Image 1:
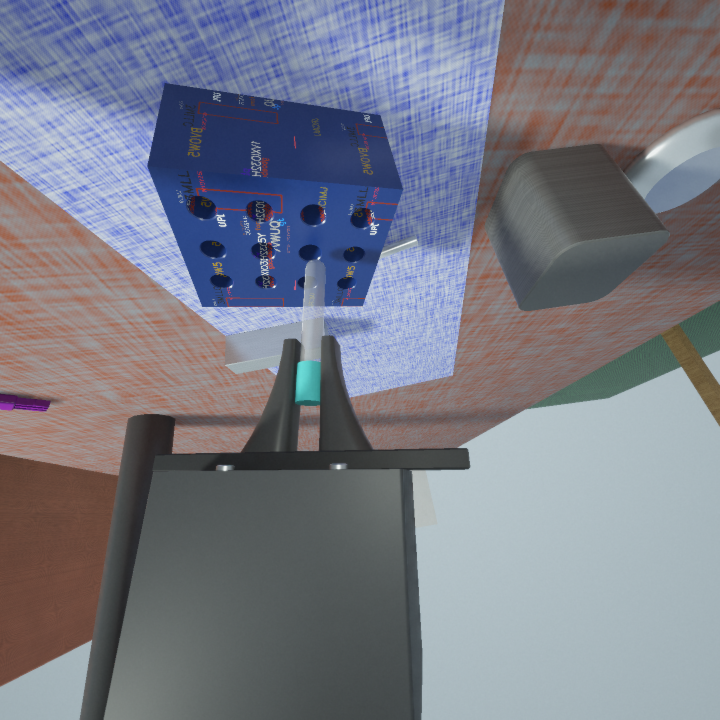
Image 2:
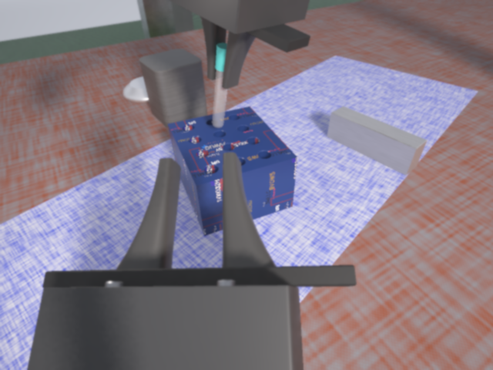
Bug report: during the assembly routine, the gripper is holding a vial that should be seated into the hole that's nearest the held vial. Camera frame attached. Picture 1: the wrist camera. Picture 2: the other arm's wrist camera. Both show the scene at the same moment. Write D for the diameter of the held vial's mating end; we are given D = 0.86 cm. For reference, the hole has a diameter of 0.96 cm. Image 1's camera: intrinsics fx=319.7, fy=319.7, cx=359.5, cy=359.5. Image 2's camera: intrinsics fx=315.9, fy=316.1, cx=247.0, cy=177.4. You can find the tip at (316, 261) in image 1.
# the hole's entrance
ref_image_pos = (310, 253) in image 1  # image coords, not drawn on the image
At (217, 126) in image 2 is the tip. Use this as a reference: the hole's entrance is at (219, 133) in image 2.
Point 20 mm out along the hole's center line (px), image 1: (314, 290)
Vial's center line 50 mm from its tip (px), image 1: (310, 372)
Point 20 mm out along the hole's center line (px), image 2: (217, 110)
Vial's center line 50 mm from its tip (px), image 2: (223, 64)
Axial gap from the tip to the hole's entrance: 5.1 mm
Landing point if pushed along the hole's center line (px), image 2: (218, 132)
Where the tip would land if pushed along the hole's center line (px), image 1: (315, 252)

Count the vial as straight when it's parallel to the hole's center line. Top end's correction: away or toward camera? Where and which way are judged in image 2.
away

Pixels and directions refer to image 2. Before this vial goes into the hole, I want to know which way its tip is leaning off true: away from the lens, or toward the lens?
Away from the lens

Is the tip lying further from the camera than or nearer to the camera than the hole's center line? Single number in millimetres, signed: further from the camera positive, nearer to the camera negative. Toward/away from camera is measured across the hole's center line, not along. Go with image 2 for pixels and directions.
1.7

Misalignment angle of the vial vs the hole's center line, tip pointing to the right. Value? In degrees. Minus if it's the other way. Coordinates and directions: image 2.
-9

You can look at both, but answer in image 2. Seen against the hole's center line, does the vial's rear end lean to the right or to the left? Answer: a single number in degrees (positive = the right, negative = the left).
9

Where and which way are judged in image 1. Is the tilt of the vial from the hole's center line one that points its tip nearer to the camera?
Yes
